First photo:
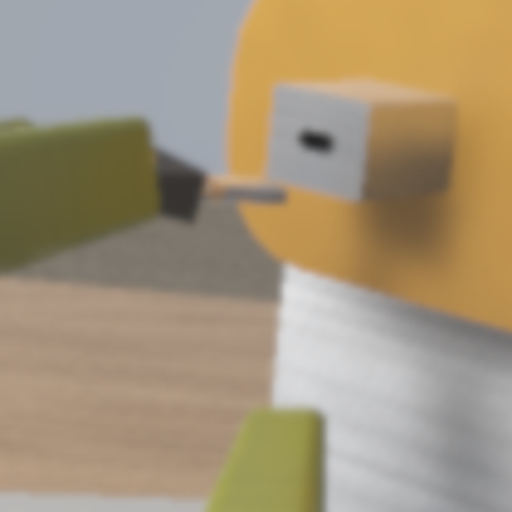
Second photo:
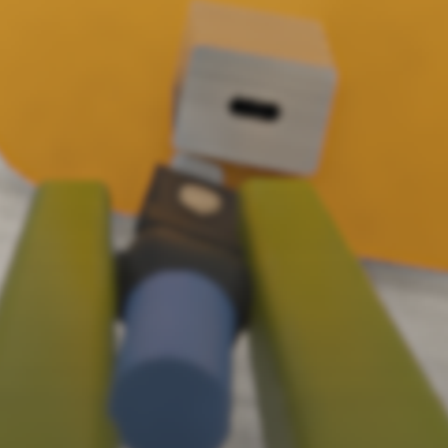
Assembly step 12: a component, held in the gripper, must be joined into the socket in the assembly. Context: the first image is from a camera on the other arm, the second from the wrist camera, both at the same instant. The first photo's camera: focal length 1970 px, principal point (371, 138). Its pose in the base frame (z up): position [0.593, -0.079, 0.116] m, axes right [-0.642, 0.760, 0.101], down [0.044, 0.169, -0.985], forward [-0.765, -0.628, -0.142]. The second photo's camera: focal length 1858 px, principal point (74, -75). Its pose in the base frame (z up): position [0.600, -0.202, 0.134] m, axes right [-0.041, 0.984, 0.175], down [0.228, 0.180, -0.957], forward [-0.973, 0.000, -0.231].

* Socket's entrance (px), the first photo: (316, 141)
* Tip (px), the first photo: (273, 192)
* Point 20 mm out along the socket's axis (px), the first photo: (142, 153)
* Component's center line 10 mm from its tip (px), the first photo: (185, 185)
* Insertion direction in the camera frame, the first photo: [0.64, -0.04, 0.77]
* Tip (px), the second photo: (196, 167)
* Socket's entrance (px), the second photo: (254, 109)
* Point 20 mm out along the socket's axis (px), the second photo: (271, 212)
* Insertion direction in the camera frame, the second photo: [0.04, -0.23, 0.97]
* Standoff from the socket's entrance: 1 mm
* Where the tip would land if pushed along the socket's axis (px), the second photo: (196, 162)
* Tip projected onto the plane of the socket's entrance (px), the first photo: (281, 191)
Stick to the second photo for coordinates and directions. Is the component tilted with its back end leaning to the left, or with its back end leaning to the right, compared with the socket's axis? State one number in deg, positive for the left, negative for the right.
+2
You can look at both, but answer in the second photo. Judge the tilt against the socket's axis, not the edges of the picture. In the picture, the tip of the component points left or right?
right
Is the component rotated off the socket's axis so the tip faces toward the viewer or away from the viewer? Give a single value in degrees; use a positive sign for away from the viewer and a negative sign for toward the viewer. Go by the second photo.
+7
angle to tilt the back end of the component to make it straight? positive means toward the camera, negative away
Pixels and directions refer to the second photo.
-7°
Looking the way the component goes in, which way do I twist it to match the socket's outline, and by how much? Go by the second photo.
Counterclockwise, 8°
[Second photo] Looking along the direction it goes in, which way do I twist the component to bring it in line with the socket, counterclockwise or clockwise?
Twist it 8° counterclockwise.
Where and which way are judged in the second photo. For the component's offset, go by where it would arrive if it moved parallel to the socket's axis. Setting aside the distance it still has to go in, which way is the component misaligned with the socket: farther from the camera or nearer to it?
Farther
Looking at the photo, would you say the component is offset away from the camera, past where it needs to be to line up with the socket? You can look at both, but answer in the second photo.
Yes
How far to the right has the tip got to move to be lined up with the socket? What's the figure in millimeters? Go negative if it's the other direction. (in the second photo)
+5
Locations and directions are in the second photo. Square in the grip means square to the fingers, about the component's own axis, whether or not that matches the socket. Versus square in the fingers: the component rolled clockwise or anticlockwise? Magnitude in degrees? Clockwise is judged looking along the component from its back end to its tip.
19° clockwise
